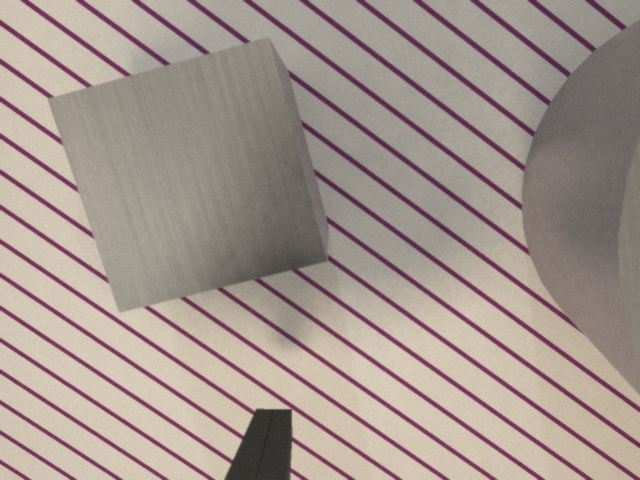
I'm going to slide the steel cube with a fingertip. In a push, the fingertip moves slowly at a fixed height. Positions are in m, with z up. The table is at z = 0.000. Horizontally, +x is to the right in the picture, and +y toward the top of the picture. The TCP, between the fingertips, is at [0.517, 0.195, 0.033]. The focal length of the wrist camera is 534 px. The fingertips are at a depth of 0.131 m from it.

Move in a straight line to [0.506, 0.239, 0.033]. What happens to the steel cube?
It slides along with almost no turn.
